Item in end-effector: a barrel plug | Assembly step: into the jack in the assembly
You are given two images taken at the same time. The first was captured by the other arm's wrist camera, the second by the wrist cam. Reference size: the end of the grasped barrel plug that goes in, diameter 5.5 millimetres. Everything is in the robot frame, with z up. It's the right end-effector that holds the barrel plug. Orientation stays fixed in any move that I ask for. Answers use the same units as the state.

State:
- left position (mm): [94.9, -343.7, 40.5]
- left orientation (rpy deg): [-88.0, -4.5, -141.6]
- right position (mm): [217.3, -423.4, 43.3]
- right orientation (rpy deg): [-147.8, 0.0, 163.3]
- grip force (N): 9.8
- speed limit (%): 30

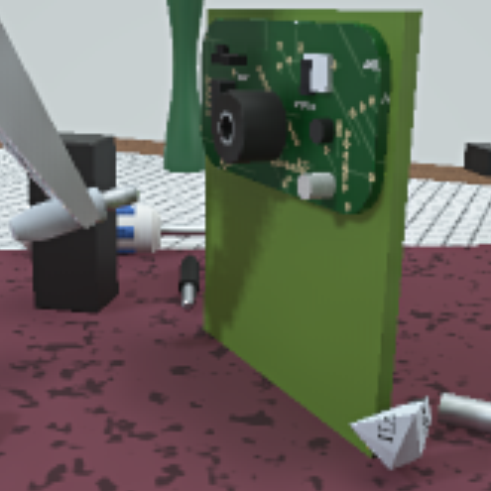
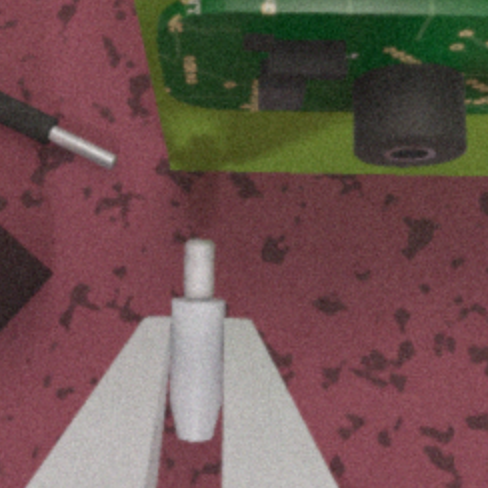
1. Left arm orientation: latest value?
[-88.0, -4.5, -141.6]
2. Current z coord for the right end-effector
43.3
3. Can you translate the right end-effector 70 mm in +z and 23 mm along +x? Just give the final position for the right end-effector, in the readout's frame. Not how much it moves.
[240.3, -423.4, 113.3]
